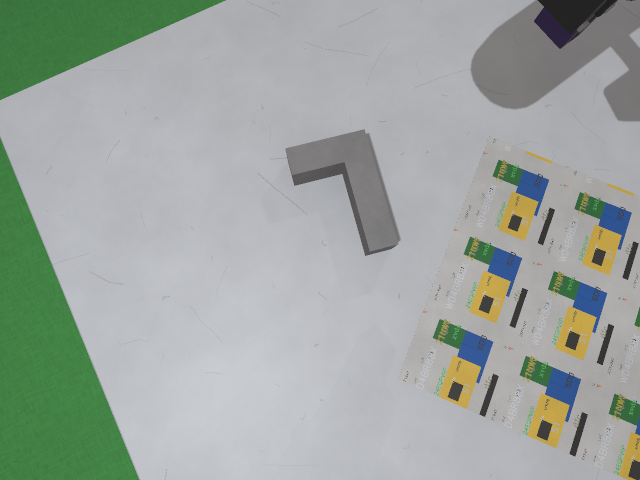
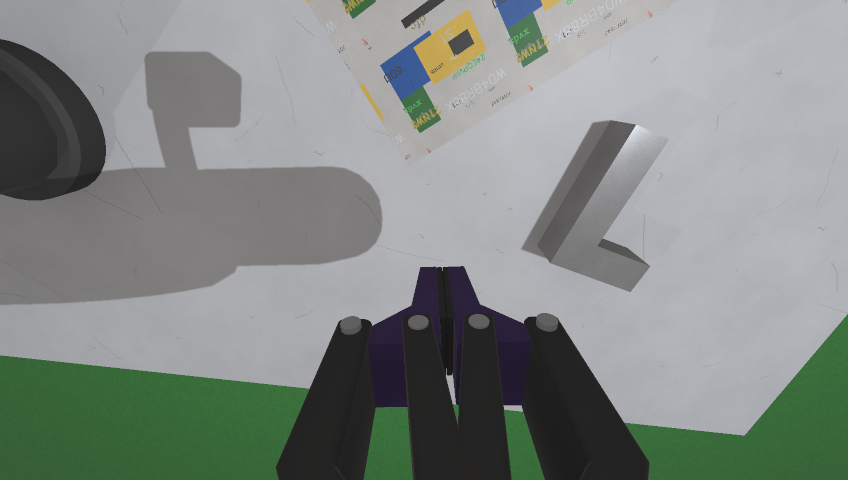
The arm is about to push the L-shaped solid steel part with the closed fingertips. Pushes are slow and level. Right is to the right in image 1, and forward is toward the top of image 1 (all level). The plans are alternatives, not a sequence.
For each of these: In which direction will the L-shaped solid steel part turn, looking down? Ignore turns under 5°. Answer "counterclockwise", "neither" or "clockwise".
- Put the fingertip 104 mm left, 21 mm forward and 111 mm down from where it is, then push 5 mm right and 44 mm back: neither
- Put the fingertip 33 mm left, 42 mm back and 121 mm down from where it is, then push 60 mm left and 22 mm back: clockwise
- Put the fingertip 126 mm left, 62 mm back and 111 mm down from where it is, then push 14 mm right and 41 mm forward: clockwise
